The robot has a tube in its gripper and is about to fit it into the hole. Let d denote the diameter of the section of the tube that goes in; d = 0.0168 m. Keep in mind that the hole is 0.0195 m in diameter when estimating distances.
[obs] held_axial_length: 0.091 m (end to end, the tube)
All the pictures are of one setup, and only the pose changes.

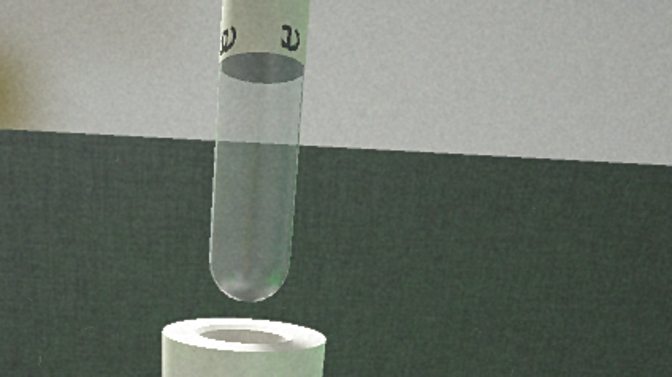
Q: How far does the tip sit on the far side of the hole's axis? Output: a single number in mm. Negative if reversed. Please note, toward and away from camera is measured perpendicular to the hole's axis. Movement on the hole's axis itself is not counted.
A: -1.9
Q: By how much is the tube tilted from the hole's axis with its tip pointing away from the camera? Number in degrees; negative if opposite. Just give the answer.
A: -7
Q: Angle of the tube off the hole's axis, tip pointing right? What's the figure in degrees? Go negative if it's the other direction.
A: 0

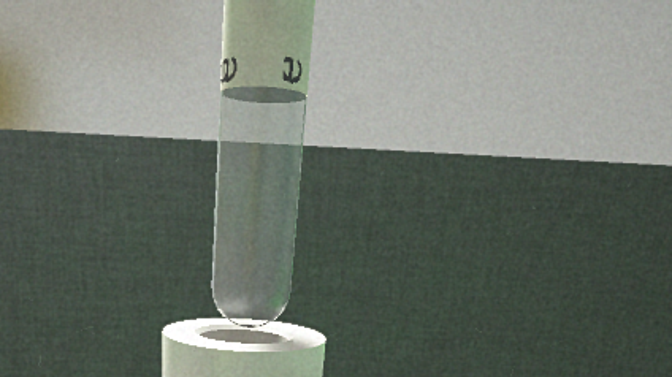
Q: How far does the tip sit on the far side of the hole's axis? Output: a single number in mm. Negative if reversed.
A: 0.0
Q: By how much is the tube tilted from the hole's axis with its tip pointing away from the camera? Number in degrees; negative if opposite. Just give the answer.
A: 0
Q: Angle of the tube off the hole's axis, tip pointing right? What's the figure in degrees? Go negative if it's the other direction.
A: 0

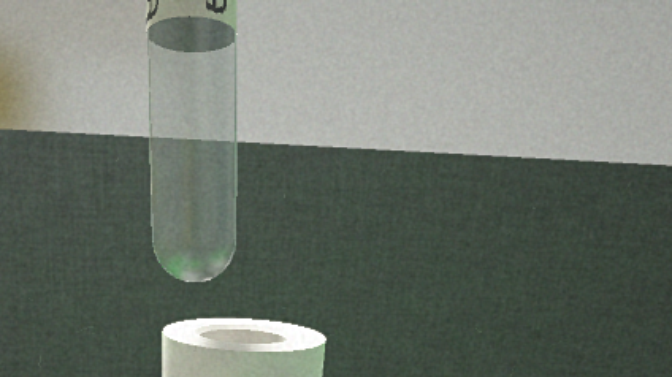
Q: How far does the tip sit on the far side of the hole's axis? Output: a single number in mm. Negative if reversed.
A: -5.7
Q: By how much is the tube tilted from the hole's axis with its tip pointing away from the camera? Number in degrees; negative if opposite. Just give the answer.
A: -6
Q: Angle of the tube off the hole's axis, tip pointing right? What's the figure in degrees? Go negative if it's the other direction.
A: 3

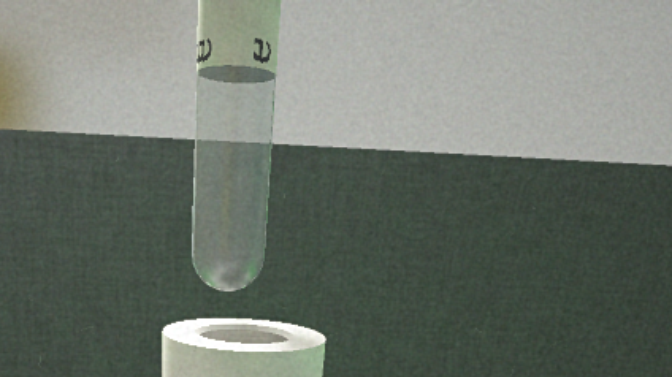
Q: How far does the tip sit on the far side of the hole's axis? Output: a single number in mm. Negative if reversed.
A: 12.8
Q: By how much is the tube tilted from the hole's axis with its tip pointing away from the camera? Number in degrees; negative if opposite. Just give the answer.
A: 0
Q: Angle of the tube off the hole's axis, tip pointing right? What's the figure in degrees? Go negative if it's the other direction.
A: 0

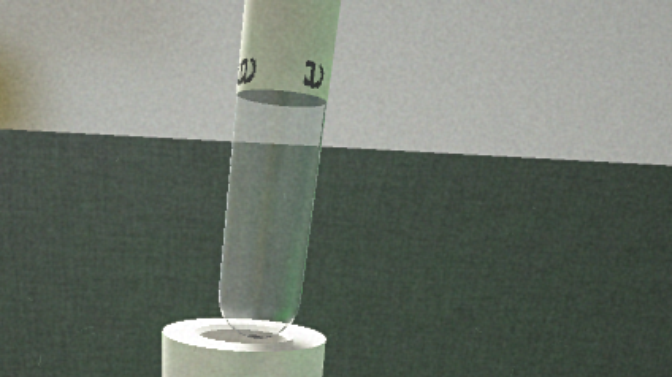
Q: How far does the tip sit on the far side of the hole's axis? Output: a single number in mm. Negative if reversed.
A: -4.9
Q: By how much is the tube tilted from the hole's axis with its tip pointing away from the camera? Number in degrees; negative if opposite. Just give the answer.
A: 1
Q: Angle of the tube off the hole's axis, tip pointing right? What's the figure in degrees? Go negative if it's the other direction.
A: -3

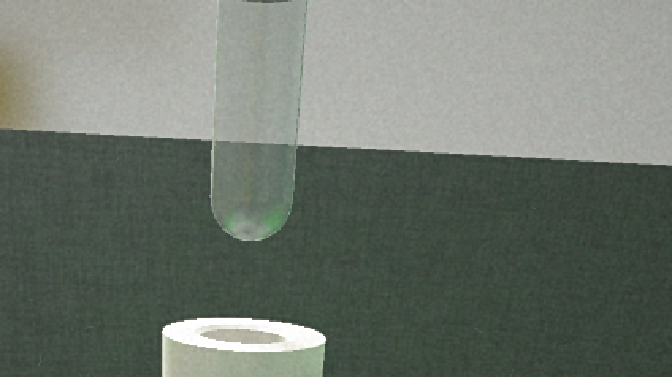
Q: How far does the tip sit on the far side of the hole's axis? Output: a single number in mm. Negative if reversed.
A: 0.0
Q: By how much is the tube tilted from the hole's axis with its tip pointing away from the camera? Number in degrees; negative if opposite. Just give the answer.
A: 0
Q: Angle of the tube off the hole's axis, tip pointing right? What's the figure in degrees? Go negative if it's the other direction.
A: 0
